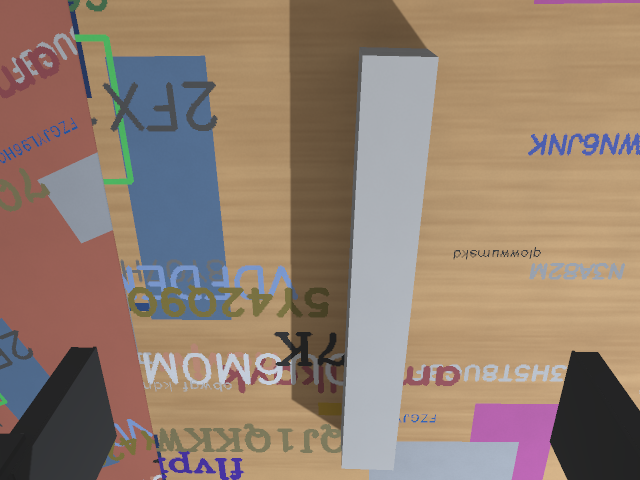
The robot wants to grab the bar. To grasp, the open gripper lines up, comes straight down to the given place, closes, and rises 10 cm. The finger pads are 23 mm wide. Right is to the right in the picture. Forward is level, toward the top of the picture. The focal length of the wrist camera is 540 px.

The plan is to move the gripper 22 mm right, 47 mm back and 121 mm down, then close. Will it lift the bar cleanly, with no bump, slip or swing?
Yes.

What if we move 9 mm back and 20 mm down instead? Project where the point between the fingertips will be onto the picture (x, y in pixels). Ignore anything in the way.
[331, 366]

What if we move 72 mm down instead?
[332, 236]

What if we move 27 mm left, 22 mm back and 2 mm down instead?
[204, 465]

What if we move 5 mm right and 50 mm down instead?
[349, 270]

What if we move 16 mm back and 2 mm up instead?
[328, 464]

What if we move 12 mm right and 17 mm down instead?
[386, 344]
